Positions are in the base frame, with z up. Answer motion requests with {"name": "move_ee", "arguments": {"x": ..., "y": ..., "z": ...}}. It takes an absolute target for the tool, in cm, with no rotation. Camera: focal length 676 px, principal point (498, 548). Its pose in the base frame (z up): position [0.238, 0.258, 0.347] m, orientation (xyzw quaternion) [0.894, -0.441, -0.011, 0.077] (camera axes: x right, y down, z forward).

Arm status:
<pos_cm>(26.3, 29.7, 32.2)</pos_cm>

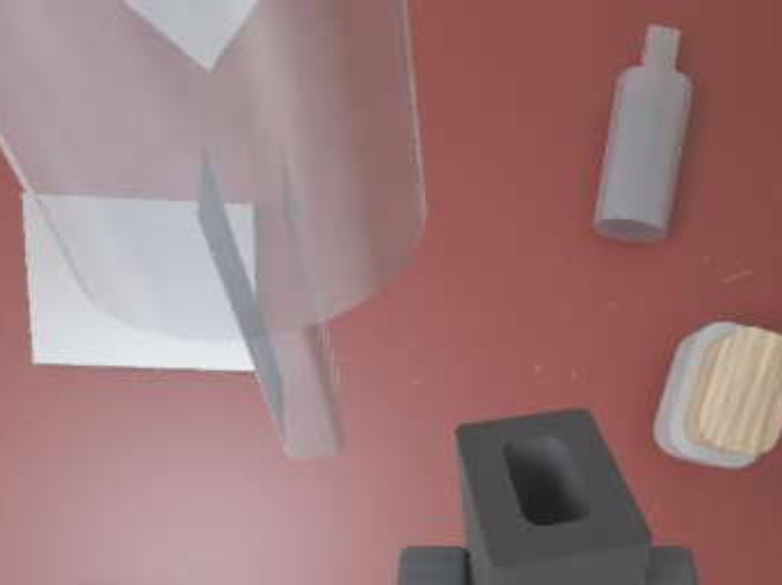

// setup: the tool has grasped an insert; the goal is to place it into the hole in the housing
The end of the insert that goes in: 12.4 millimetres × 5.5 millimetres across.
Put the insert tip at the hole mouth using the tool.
{"name": "move_ee", "arguments": {"x": 27.2, "y": 27.5, "z": 31.7}}
